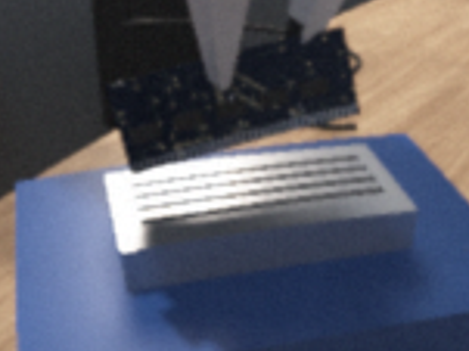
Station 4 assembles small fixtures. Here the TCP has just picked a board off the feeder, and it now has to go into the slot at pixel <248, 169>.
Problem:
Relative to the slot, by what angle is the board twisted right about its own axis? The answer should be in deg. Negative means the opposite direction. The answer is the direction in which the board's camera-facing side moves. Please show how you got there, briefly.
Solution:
Across its lower end, its midline runs from [136, 174] to [355, 115]
Matched to the slot, that would run from [137, 175] to [354, 114]
So it's rolled about 1° left
So: -1
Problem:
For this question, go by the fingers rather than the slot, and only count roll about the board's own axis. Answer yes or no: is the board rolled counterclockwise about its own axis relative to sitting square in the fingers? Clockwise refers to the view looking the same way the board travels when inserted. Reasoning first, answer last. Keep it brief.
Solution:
Across its lower end, its midline runs from [136, 174] to [355, 115]
Square in the fingers, that would run from [149, 182] to [332, 110]
So it's rolled about 23° clockwise
So: no
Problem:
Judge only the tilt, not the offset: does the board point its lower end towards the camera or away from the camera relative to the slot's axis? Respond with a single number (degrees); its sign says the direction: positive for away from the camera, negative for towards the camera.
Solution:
-14
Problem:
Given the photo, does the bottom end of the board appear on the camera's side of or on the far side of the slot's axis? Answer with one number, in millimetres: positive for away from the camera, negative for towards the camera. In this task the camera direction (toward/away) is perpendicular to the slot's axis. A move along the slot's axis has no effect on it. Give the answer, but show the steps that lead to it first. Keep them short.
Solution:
Lower end at [248, 142], slot at [248, 169]
Gap along the axis ≈ 12.8 mm
Pushed straight in, it lands at [248, 176]
Its miss has a component of 6.6 px towards the camera
Scale that way ≈ 1.45 px/mm
Offset = 6.6 / 1.45 = 4.6 mm
So: -4.6
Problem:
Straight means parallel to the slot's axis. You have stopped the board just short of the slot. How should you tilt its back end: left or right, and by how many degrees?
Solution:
Right, 13°
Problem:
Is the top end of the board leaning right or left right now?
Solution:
Left
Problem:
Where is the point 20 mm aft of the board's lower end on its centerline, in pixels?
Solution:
[234, 83]
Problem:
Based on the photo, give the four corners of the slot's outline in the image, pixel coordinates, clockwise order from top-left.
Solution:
[129, 183], [356, 155], [360, 159], [130, 188]
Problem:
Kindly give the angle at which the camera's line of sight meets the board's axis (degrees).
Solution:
77°
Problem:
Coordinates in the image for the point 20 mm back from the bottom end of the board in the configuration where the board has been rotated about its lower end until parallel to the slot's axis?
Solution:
[248, 86]
